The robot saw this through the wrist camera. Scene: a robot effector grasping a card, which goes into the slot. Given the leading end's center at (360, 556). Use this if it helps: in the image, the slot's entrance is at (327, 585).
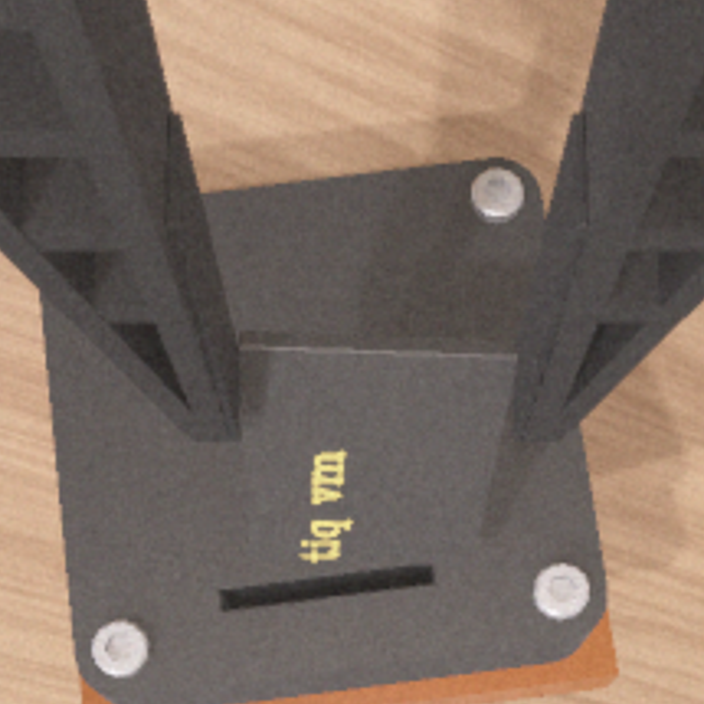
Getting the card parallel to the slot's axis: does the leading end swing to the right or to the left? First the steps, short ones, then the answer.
Leading end at (360, 556)
30 mm back along its center line: (378, 359)
If it were straight, that would be at (355, 460)
The difference has a component of 22.2 px to the right
At about 11.65 px/mm, that's 22.2 / 11.65 = 1.9 mm
Its tail end leans asin(1.9 / 30) = 4° that way, so its leading end points to the left
Answer: right
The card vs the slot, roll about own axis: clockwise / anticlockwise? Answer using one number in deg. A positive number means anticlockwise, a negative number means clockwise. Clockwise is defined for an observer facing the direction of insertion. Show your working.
Across its leading end, its midline runs from (248, 553) to (470, 559)
Matched to the slot, that would run from (248, 565) to (469, 547)
So it's rolled about 8° clockwise
Answer: -8
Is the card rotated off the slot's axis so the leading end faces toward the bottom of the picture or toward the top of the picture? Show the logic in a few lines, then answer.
Leading end at (360, 556)
30 mm back along its center line: (378, 359)
If it were straight, that would be at (355, 460)
The difference has a component of 108.3 px toward the top of the picture
At about 11.06 px/mm, that's 108.3 / 11.06 = 9.8 mm
Its tail end leans asin(9.8 / 30) = 19° that way, so its leading end points toward the bottom of the picture
Answer: down
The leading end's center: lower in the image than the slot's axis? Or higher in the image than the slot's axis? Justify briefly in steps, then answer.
Leading end at (360, 556), slot at (327, 585)
Gap along the axis ≈ 8.4 mm
Pushed straight in, it lands at (361, 576)
Its miss has a component of 9.2 px toward the top of the picture
Scale that way ≈ 8.51 px/mm
Offset = 9.2 / 8.51 = 1.1 mm
Answer: higher
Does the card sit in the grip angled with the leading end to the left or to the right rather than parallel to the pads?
left
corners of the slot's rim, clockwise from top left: (220, 589), (431, 561), (434, 582), (223, 609)
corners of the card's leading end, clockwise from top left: (248, 545), (470, 551), (471, 567), (248, 561)
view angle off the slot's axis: 14°
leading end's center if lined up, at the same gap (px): (325, 566)
